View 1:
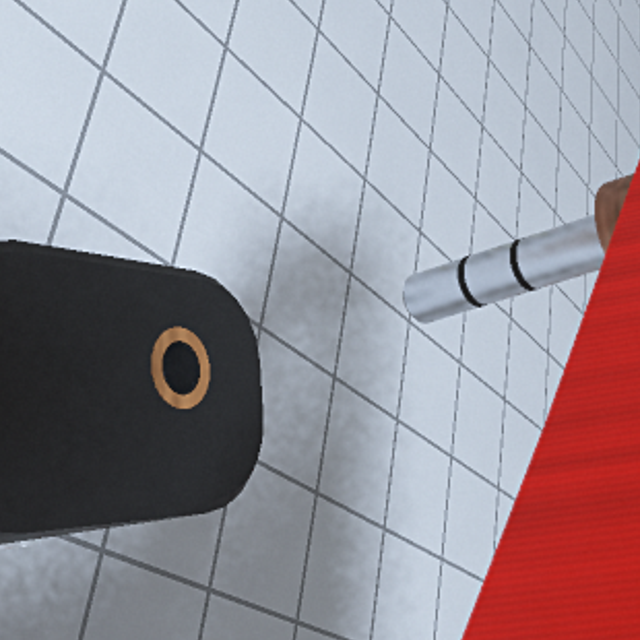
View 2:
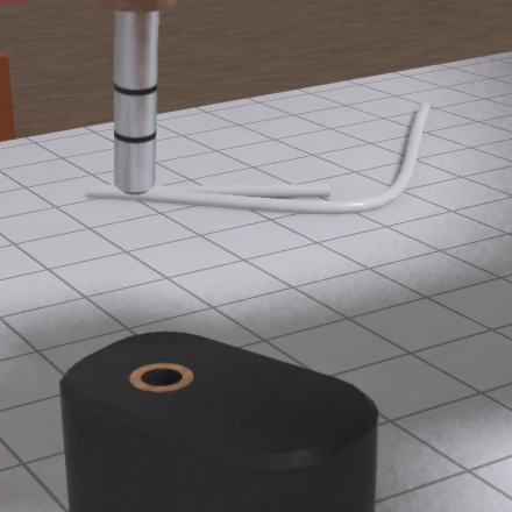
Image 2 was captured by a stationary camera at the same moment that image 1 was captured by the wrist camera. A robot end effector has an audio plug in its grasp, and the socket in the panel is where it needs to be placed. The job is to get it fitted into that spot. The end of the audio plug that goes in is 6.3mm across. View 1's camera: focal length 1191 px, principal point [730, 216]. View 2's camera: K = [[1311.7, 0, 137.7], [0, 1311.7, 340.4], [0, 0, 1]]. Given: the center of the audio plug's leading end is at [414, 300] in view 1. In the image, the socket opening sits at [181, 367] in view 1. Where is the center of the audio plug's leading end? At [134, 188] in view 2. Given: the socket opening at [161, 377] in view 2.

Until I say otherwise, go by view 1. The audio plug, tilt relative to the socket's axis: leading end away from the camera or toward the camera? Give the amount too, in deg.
Away, 7°

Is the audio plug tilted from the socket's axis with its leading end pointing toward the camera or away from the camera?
Away

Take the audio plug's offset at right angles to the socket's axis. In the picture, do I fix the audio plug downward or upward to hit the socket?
Fix it downward in the picture.

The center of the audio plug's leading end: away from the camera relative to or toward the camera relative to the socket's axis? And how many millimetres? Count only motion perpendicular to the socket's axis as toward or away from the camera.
Away, 1.8 mm

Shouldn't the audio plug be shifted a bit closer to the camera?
Yes

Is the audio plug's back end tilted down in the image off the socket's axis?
No

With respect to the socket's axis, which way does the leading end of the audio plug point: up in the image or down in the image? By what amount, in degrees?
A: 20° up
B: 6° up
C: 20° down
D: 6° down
D
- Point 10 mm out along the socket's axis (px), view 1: [247, 355]
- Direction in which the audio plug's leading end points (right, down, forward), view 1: [-0.89, 0.28, 0.35]
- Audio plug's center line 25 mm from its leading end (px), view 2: [136, 32]
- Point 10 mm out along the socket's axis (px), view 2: [159, 322]
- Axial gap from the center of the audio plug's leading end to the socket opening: 33.3 mm
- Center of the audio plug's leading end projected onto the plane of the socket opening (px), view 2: [143, 382]
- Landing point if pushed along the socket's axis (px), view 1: [186, 344]
